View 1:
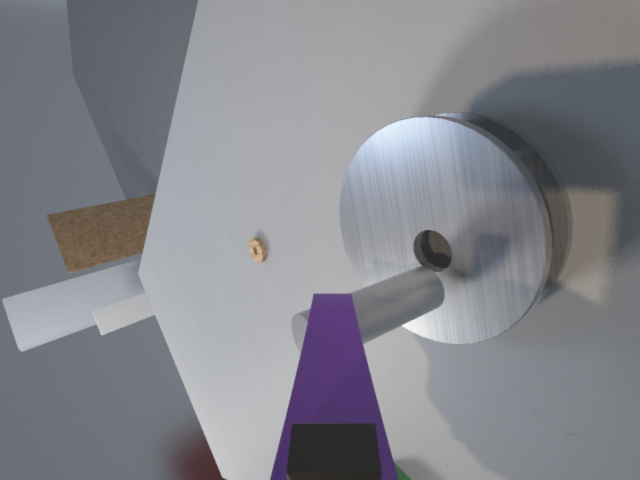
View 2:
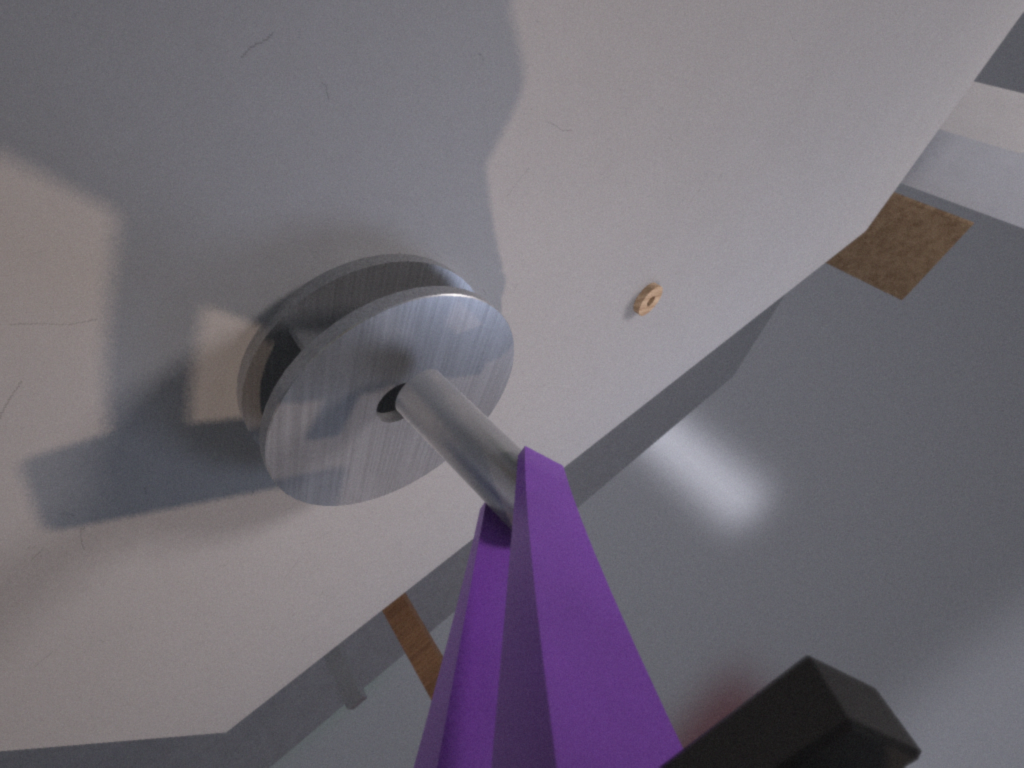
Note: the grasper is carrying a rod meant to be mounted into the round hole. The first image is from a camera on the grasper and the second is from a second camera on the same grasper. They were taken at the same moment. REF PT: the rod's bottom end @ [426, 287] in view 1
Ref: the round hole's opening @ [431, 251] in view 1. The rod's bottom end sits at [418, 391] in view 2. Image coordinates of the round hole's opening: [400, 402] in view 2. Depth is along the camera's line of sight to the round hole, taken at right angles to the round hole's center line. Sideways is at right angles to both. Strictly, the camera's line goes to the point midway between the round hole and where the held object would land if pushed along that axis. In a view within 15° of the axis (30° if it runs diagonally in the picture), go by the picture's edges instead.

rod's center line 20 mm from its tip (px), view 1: [395, 301]
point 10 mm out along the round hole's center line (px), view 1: [419, 257]
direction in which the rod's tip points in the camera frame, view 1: [0.83, -0.23, 0.50]
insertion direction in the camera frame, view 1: [0.75, -0.27, 0.61]
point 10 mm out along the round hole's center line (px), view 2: [413, 418]
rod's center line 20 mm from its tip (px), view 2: [453, 426]
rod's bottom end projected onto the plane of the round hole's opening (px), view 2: [405, 375]
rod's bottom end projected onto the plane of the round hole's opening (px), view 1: [438, 280]

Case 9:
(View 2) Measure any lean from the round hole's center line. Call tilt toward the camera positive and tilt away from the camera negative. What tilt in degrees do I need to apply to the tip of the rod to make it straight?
-6°

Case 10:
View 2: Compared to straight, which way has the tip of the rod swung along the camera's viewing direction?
Toward the camera

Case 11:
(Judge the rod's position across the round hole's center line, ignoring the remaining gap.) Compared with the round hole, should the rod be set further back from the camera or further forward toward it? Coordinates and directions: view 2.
Further back

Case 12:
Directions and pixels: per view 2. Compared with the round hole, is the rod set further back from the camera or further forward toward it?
Further forward

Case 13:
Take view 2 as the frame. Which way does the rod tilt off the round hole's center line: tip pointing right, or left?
left

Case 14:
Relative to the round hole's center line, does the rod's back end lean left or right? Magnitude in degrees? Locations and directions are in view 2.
5 deg right
